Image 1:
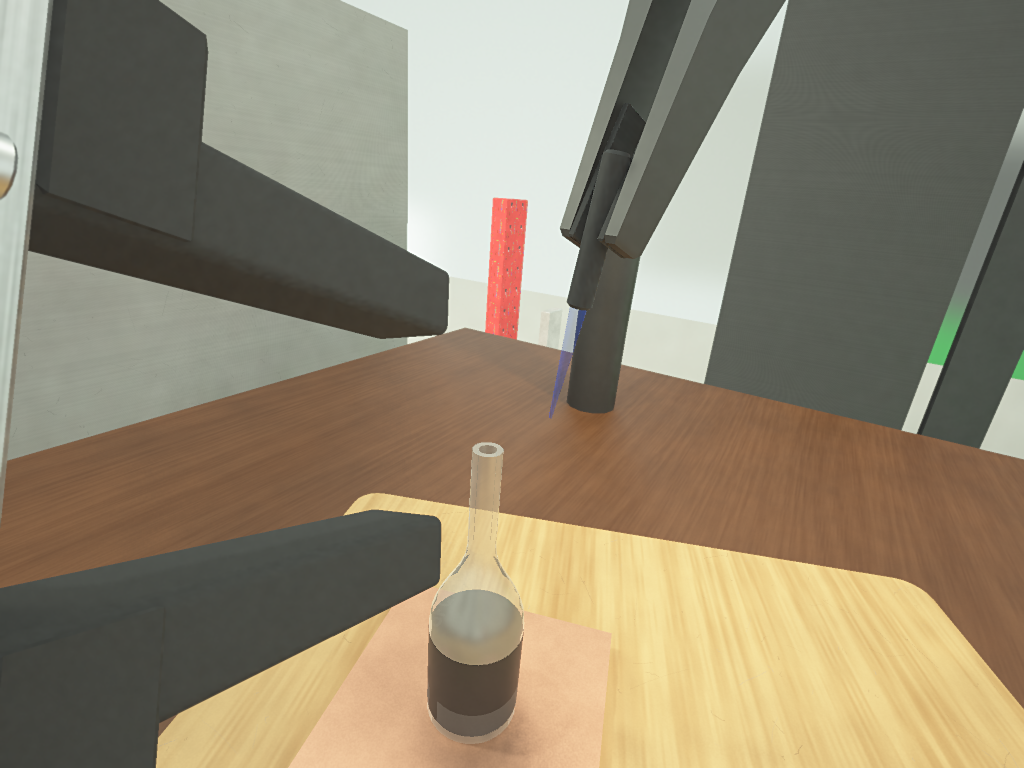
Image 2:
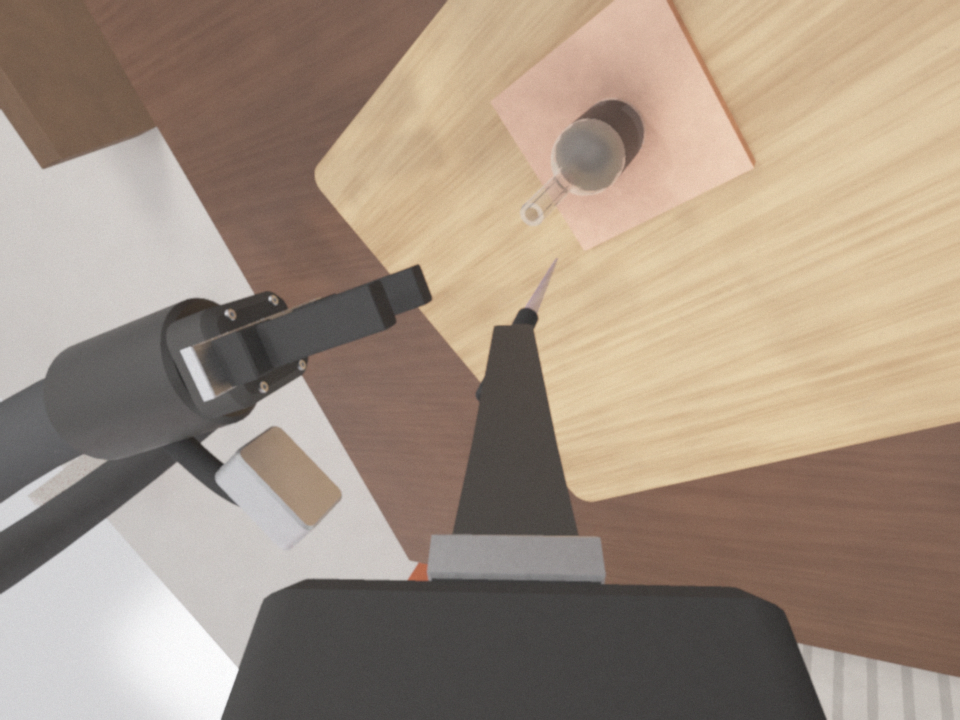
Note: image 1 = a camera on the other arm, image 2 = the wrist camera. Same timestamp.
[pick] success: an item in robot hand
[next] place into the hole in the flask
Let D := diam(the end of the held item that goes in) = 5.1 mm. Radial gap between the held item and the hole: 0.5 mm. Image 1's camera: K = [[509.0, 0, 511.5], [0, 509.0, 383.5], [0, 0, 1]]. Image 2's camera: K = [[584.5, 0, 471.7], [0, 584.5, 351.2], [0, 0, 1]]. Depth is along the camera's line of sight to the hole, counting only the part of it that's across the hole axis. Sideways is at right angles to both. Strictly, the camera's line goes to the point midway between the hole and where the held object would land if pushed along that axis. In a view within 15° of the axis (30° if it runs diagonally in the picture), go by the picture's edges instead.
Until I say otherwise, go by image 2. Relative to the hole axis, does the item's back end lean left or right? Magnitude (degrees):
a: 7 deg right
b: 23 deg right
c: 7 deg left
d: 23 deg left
a
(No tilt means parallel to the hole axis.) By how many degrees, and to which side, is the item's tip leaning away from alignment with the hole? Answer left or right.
7 degrees, left
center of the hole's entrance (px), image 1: (487, 449)
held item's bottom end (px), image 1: (550, 417)
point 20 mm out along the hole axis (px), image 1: (491, 392)
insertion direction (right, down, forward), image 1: [-0.07, 0.93, 0.35]
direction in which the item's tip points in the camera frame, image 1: [-0.20, 0.91, 0.35]
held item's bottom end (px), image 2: (556, 258)
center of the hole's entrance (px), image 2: (531, 214)
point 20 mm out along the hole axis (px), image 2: (511, 234)
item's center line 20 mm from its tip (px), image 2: (542, 288)
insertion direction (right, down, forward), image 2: [0.46, -0.55, 0.70]
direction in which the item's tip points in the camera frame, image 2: [0.37, -0.64, 0.67]
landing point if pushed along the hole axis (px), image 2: (567, 245)
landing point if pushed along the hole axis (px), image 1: (546, 451)
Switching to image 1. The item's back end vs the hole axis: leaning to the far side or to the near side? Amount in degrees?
0 deg
